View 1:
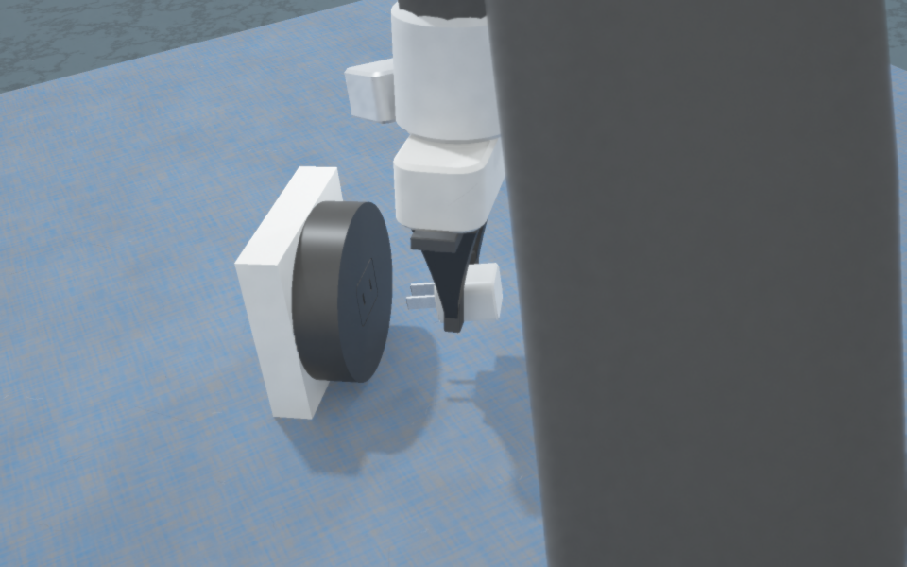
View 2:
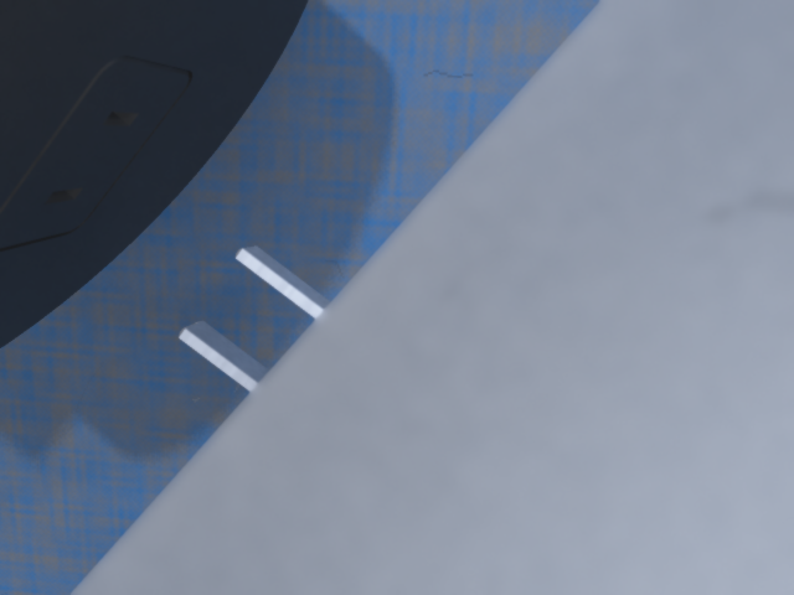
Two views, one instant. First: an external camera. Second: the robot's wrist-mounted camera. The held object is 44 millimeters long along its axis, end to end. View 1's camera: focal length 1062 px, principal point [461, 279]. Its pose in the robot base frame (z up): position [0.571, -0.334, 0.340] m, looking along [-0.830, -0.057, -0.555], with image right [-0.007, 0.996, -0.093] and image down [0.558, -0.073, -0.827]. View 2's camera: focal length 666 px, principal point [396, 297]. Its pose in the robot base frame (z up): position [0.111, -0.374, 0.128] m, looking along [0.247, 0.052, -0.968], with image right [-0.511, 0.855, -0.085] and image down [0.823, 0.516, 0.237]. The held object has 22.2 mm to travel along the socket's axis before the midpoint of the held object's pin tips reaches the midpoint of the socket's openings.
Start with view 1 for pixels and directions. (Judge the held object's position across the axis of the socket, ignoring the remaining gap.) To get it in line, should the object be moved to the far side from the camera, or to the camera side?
To the far side from the camera, 1.9 mm.

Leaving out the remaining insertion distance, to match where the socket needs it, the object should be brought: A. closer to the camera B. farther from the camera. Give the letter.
B

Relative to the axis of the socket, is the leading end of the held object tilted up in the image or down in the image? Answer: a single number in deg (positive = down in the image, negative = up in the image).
+6

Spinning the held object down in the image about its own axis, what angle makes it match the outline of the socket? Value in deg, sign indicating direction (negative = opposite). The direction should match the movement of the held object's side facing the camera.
+6

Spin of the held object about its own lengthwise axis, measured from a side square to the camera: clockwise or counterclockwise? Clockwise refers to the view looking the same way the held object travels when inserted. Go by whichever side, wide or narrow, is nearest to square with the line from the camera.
Counterclockwise

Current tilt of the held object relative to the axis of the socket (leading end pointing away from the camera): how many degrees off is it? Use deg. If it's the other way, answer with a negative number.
-3

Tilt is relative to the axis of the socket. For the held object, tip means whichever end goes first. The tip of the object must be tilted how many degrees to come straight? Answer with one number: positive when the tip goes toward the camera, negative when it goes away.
-3°
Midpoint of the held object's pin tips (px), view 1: [409, 296]
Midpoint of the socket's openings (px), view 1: [367, 292]
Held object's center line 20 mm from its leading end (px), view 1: [449, 294]
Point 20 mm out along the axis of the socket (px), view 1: [406, 293]
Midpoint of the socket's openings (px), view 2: [92, 158]
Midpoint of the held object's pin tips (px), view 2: [216, 289]
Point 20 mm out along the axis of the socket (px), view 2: [214, 264]
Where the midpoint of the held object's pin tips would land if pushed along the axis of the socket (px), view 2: [81, 172]
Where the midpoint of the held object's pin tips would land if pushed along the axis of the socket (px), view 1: [365, 294]

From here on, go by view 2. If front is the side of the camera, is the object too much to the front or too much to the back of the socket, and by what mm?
Too much to the back, 1.0 mm.

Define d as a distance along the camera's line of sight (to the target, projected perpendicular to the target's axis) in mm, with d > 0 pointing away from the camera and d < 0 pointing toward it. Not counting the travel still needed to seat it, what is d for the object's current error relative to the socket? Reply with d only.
1.0

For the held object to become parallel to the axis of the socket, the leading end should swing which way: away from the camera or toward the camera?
Toward
